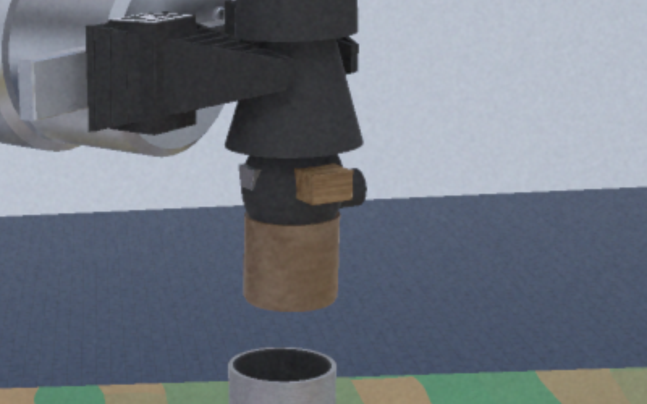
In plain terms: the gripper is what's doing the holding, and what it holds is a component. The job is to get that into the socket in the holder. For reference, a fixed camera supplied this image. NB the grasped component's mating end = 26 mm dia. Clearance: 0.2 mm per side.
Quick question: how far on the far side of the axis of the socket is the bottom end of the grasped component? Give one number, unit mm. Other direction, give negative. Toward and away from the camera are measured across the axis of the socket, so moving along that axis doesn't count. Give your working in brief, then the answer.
Lower end at (290, 298), socket at (281, 364)
Gap along the axis ≈ 19.2 mm
Pushed straight in, it lands at (289, 361)
Its miss has a component of 3.4 px away from the camera
Scale that way ≈ 1.19 px/mm
Offset = 3.4 / 1.19 = 2.9 mm
=> 2.9

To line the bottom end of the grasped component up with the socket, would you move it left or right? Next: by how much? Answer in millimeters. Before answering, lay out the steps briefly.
Lower end at (290, 298), socket at (281, 364)
Gap along the axis ≈ 19.2 mm
Pushed straight in, it lands at (289, 361)
Its miss has a component of 7.6 px right
Scale that way ≈ 3.56 px/mm
Offset = 7.6 / 3.56 = 2.1 mm
=> Left, 2.1 mm

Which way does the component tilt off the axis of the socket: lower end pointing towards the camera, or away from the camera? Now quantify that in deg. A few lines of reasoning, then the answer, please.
If it were straight, the component would be seen about 73° from end-on
It's seen about 72° from end-on
Its top leans 73 - 72 = 1° towards the camera, so its lower end points away from the camera
=> Away, 1°
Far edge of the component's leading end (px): (290, 284)
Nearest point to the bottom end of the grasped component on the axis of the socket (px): (282, 301)
